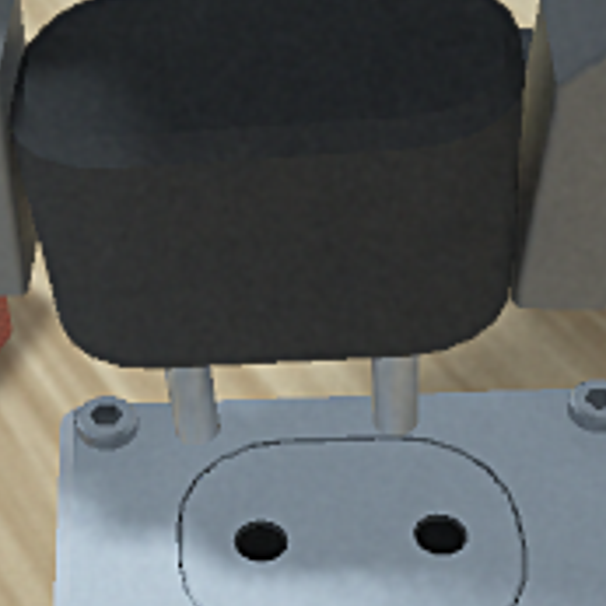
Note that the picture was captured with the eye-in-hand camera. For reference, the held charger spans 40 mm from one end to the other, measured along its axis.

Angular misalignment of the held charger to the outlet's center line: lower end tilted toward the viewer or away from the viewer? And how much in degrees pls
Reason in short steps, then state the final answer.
If it were straight, the held charger would be seen about 45° from end-on
It's seen about 44° from end-on
Its upper end leans 45 - 44 = 1° toward the viewer, so its lower end points away from the viewer
Final answer: Away, 1°
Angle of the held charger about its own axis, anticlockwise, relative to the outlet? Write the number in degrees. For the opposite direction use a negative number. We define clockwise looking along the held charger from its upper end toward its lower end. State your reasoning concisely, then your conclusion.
Across its lower end, its midline runs from [176, 433] to [417, 422]
Matched to the outlet, that would run from [176, 440] to [416, 415]
So it's rolled about 5° clockwise
Final answer: -5
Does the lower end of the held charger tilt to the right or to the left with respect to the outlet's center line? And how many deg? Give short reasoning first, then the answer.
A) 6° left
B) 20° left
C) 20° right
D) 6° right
Lower end at [296, 428]
30 mm back along its center line: [271, 164]
If it were straight, that would be at [310, 161]
The difference has a component of 37.8 px to the left
At about 12.58 px/mm, that's 37.8 / 12.58 = 3.0 mm
Its upper end leans asin(3.0 / 30) = 6° that way, so its lower end points to the right
Final answer: D
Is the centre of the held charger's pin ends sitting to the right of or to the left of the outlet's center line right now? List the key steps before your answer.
Lower end at [296, 428], outlet at [351, 537]
Gap along the axis ≈ 16.4 mm
Pushed straight in, it lands at [290, 538]
Its miss has a component of 60.2 px to the left
Scale that way ≈ 9.51 px/mm
Offset = 60.2 / 9.51 = 6.3 mm
Final answer: Left
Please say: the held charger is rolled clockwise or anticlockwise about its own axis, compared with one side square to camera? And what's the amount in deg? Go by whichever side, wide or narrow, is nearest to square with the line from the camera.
Clockwise, 4°
